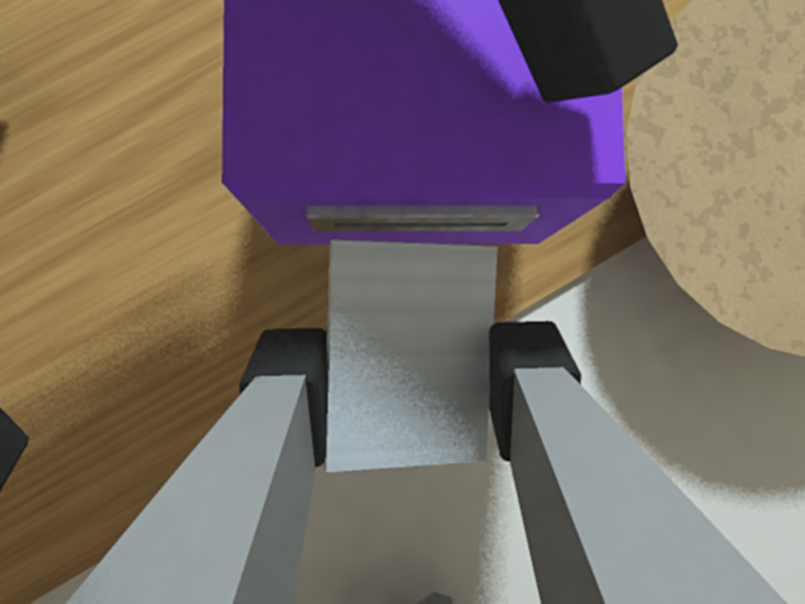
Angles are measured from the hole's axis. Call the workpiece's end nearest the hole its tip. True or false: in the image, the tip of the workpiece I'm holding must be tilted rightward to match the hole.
False
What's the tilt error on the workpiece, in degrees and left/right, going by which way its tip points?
3° right
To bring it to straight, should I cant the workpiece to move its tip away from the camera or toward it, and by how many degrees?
Tip away from the camera, 10°
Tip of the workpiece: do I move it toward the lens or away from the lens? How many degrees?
Away from the lens, 10°
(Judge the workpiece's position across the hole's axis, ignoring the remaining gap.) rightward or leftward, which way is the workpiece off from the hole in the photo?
leftward
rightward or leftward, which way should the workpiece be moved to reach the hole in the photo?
rightward
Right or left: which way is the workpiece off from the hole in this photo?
It's off to the left.
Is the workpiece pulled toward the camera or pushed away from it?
pulled
